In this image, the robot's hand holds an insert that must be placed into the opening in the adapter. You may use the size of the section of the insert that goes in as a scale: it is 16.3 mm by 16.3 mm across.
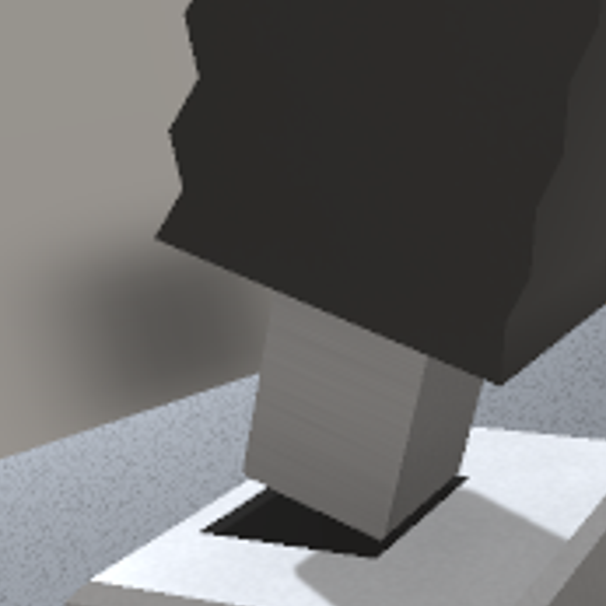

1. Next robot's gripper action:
Swing the insert's rear end 14.8° left and 11.3° farther from the camera, pivoting on its leading end. Shift the insert 1.7 mm left. Then guide it straight in.

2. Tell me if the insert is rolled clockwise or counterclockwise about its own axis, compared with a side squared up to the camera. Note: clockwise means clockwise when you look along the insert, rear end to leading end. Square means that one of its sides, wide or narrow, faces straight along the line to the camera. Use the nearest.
clockwise

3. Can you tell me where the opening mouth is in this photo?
(340, 503)

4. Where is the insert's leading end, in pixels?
(354, 476)

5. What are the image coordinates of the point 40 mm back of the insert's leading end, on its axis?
(436, 110)

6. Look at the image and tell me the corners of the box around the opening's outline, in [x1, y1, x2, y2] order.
[210, 461, 459, 553]

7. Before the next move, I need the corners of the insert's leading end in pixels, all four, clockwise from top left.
(247, 477), (332, 421), (453, 476), (380, 540)

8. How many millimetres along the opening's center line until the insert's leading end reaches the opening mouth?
3.1 mm

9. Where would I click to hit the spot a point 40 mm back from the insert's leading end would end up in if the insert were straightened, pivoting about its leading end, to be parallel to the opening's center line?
(318, 86)

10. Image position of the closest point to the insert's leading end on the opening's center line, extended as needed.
(338, 476)

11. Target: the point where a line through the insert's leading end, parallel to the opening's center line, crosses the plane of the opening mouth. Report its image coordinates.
(357, 504)
